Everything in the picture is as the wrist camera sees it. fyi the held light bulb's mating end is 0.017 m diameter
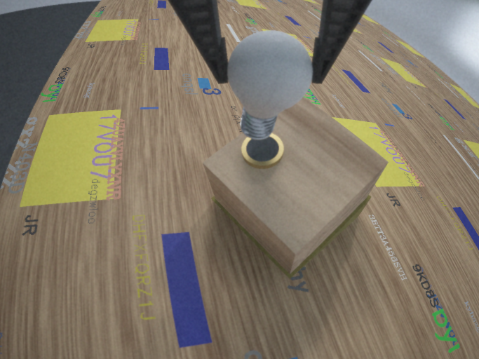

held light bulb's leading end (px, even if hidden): (256,127)
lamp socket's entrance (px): (262,147)
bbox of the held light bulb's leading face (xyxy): [241, 115, 271, 139]
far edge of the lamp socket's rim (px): (261,135)
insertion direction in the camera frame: [0.00, 0.38, 0.92]
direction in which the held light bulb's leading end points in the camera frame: [-0.18, 0.37, 0.91]
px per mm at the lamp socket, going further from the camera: 1.5
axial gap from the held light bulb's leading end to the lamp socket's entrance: 12.3 mm
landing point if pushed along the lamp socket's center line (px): (257,142)
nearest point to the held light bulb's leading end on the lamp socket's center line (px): (262,133)
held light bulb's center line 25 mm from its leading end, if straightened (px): (254,91)
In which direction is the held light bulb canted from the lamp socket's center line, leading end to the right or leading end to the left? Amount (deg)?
10° left
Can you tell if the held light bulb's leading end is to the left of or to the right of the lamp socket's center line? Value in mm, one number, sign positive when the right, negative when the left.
-2.6
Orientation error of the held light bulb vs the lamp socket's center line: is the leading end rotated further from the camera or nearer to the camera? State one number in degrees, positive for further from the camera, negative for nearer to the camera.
1
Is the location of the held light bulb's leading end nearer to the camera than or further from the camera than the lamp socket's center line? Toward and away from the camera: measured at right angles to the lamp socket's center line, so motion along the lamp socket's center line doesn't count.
further
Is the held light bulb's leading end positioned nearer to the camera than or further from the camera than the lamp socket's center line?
further
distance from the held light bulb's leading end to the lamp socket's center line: 4.7 mm
